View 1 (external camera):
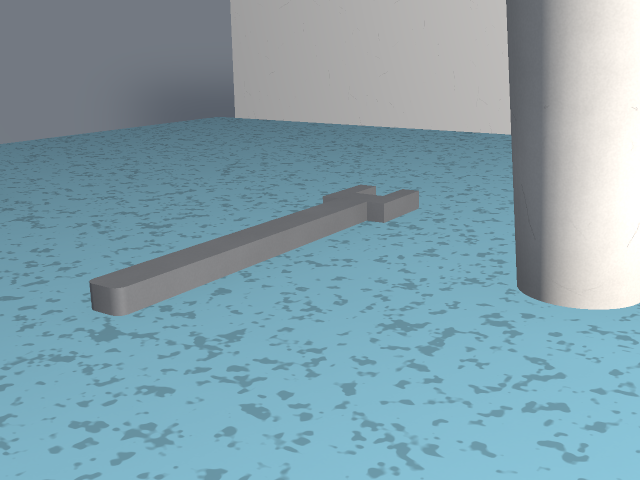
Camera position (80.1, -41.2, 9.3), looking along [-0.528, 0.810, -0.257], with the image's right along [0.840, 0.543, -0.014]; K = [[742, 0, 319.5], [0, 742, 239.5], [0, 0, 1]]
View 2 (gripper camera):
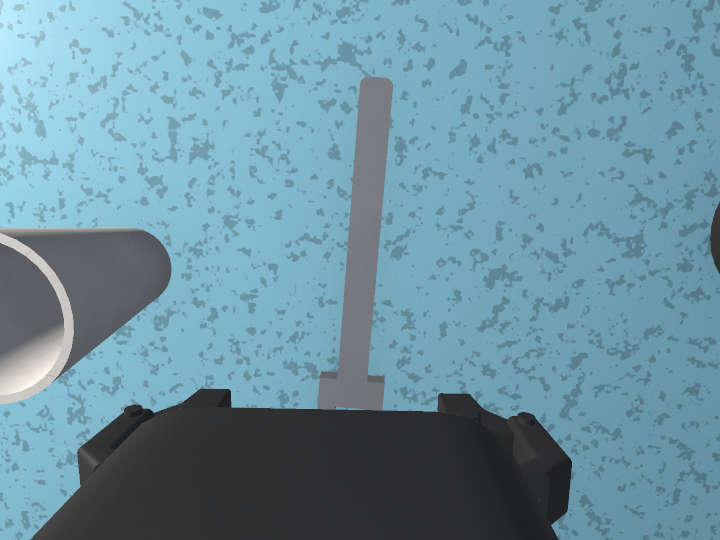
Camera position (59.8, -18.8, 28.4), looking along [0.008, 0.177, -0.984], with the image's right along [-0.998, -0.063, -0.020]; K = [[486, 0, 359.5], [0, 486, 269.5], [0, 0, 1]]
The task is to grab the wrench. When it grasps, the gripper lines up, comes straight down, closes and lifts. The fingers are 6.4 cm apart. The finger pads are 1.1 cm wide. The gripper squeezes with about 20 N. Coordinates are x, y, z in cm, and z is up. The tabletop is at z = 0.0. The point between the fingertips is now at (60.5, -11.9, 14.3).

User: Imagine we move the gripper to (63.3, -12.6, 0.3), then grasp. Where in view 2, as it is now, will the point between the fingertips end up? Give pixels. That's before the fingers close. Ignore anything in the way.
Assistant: (304, 285)

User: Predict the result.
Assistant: A finger hits the wrench on the way in.
